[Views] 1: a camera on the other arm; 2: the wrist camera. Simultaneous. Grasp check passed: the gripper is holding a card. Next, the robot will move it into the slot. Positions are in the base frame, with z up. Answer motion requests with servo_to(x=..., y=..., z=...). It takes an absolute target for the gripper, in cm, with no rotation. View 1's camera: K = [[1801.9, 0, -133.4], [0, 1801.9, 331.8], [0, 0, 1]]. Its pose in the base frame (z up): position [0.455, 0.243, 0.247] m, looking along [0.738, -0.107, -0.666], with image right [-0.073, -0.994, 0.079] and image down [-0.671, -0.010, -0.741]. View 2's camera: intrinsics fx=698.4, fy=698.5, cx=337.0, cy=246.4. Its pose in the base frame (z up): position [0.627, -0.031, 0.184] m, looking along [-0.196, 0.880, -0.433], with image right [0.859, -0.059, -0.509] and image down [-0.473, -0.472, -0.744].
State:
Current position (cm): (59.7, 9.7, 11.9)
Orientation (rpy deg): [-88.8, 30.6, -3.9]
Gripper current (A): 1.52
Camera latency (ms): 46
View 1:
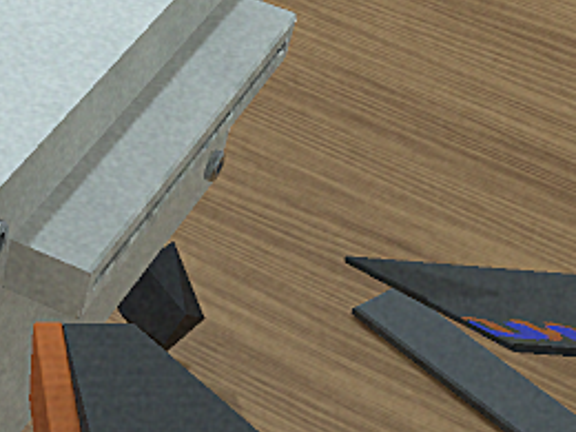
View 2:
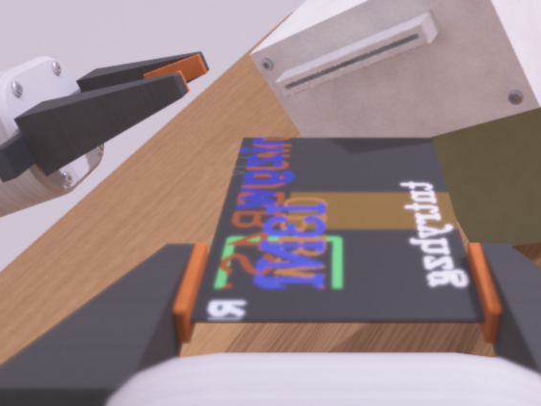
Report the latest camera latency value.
46 ms
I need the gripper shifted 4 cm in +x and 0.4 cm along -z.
servo_to(x=63.7, y=9.7, z=11.5)
